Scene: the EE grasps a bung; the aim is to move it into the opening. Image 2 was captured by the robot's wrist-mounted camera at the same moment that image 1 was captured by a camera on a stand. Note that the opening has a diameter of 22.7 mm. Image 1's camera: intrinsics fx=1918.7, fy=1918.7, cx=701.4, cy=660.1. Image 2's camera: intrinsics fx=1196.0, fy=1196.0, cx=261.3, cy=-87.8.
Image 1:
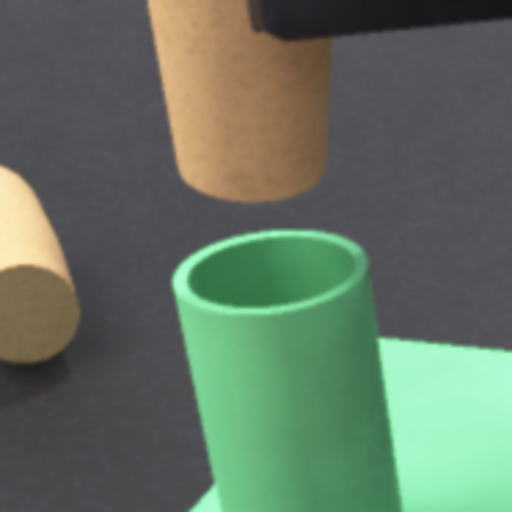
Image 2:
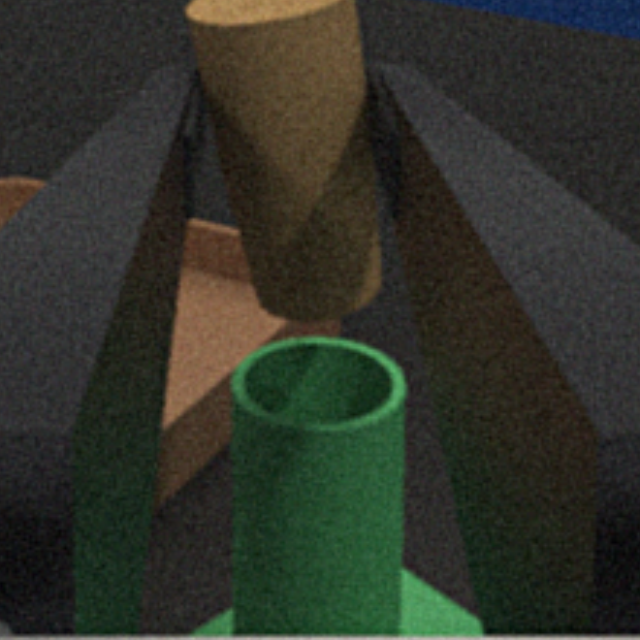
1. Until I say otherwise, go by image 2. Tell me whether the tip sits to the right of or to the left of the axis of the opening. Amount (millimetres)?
0.0 mm
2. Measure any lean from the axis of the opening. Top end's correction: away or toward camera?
away
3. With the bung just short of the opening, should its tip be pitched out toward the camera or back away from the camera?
Out toward the camera
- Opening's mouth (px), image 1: (271, 270)
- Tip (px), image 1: (252, 165)
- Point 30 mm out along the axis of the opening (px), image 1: (232, 51)
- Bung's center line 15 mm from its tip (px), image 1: (245, 57)
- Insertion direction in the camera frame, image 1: [0.03, 0.80, 0.60]
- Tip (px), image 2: (318, 286)
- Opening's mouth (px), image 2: (318, 380)
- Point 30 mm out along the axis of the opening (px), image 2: (319, 191)
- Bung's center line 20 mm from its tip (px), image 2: (297, 162)
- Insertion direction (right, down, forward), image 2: [0.00, 0.99, 0.15]
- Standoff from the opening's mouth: 15.0 mm
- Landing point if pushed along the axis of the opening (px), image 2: (318, 380)
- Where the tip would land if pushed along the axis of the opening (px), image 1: (270, 271)
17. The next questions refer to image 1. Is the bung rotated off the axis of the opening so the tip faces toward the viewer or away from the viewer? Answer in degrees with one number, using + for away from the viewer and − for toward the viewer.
+8
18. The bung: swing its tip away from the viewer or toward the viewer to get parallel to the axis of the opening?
Toward
